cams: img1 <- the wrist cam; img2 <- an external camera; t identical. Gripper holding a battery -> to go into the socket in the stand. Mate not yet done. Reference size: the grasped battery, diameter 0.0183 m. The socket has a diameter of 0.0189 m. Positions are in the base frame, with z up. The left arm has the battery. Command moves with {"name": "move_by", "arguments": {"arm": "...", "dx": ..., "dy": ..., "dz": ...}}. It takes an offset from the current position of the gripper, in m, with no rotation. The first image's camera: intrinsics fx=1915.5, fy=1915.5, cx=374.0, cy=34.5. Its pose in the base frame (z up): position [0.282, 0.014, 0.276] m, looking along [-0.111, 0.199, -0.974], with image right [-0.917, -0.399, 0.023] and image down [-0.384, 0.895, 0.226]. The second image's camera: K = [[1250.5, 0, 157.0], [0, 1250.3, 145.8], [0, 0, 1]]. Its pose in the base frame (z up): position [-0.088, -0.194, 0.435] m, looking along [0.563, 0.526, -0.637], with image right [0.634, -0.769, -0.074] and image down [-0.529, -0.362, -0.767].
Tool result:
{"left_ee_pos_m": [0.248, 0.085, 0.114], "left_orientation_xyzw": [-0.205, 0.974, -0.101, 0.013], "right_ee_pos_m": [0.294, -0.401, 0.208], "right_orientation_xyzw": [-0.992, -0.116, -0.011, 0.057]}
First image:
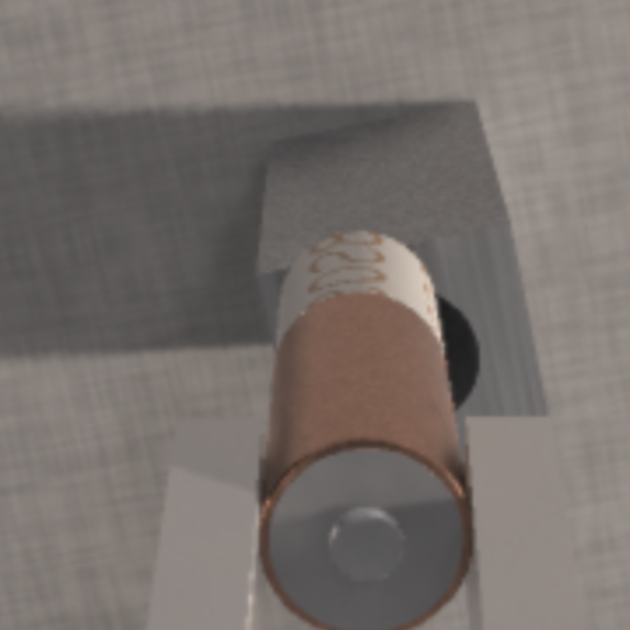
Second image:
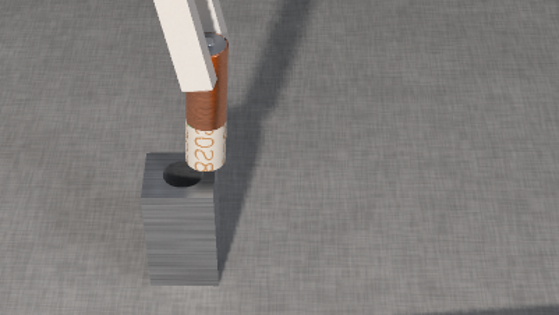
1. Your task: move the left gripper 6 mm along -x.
{"name": "move_by", "arguments": {"arm": "left", "dx": -0.006, "dy": 0.000, "dz": 0.000}}
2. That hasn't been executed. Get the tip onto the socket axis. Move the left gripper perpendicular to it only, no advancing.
{"name": "move_by", "arguments": {"arm": "left", "dx": -0.009, "dy": 0.006, "dz": 0.000}}
